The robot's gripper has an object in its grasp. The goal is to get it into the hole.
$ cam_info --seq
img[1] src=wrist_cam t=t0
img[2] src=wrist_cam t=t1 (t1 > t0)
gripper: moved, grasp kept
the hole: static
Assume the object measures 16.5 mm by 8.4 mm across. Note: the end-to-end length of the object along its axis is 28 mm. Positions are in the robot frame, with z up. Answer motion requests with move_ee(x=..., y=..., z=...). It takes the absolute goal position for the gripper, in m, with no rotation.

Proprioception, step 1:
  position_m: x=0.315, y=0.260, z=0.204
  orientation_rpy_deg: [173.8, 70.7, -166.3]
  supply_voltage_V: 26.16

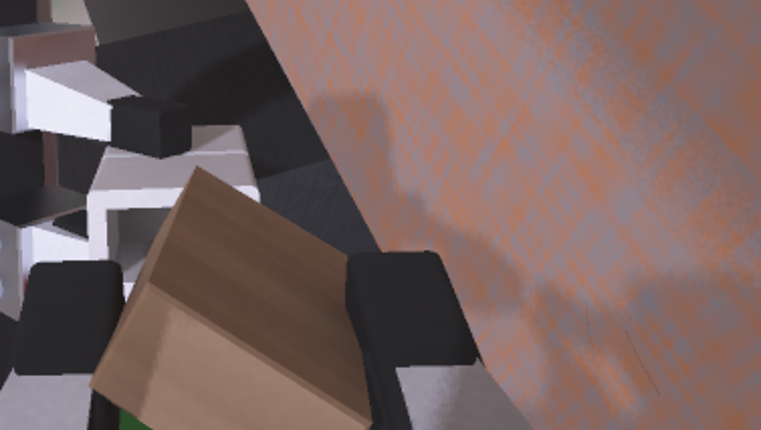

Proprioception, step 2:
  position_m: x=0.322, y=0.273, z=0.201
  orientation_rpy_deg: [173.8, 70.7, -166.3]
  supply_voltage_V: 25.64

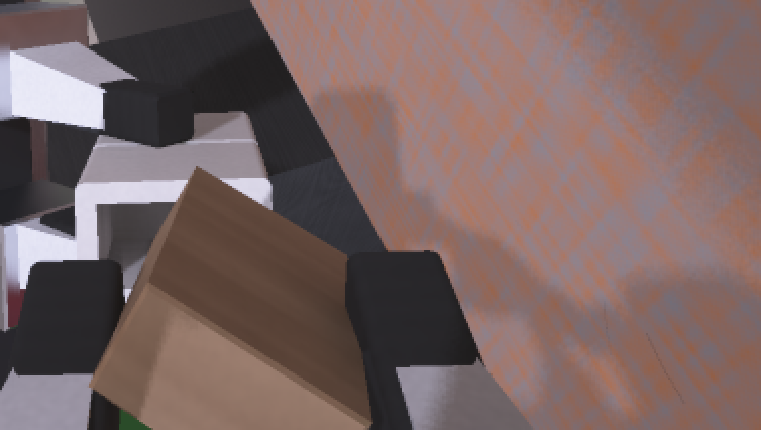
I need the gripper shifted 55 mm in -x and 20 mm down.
move_ee(x=0.267, y=0.273, z=0.181)
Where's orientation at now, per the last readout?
[173.8, 70.7, -166.3]
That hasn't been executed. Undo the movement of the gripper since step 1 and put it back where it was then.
move_ee(x=0.315, y=0.260, z=0.204)
